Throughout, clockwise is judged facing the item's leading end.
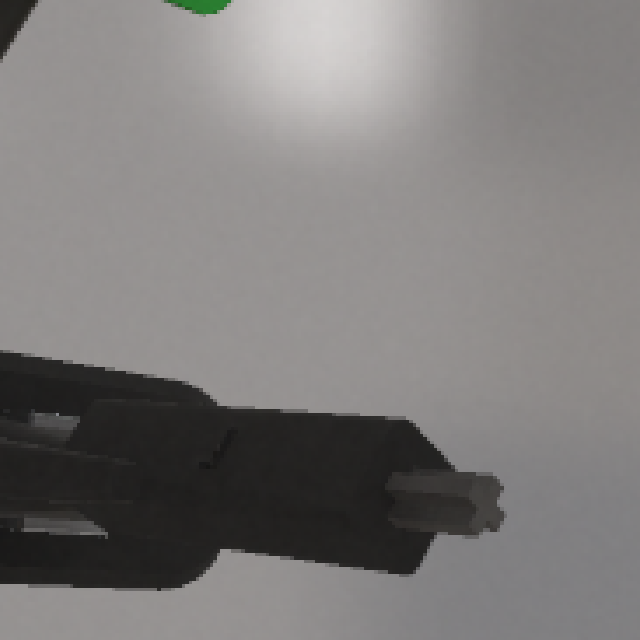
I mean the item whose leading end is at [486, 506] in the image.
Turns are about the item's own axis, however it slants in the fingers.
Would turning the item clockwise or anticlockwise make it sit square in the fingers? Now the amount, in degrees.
Anticlockwise, 30°
